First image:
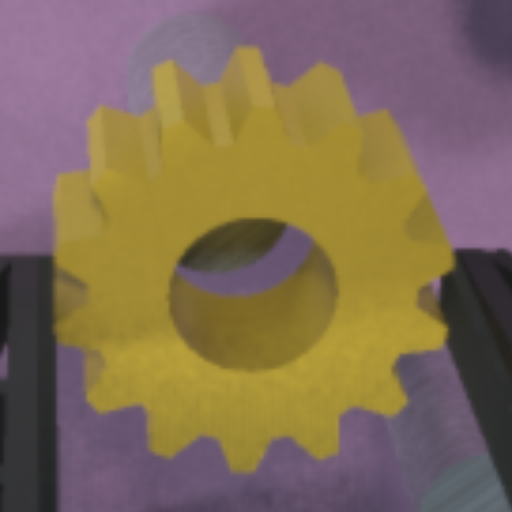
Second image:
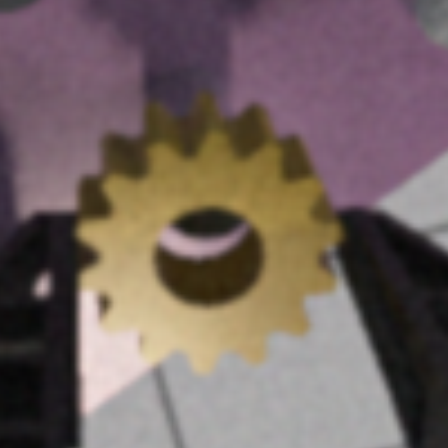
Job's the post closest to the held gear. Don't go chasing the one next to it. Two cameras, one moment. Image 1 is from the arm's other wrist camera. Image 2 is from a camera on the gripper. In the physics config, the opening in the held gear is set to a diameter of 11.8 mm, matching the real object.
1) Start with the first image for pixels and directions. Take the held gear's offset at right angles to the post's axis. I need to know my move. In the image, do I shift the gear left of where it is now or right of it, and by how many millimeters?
Left of it, 1 mm

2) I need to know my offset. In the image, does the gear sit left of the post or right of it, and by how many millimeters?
Right of it, 1 mm

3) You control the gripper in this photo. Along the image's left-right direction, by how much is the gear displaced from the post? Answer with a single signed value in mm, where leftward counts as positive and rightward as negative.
-1 mm
